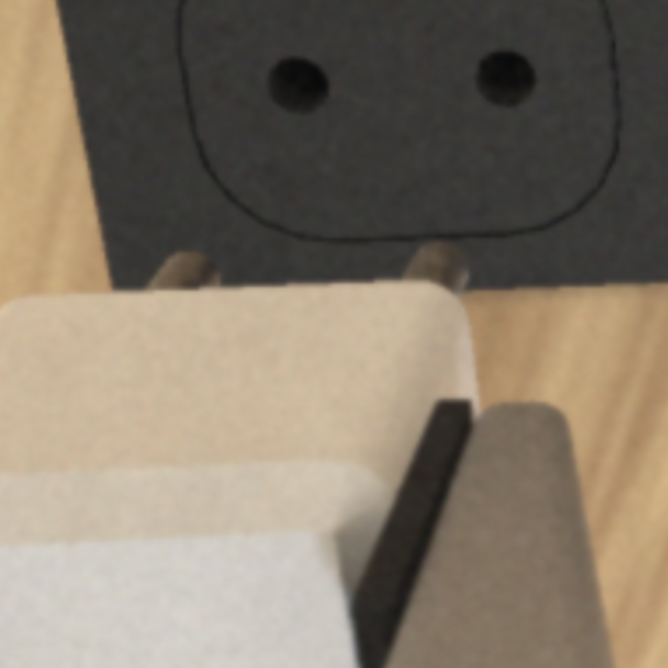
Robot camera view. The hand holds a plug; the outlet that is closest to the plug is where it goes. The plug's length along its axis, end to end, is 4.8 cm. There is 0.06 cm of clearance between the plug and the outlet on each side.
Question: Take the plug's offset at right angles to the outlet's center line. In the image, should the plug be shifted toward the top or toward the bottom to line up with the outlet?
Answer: Toward the top
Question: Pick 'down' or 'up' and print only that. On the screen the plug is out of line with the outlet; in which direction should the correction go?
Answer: up
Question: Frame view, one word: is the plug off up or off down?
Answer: down
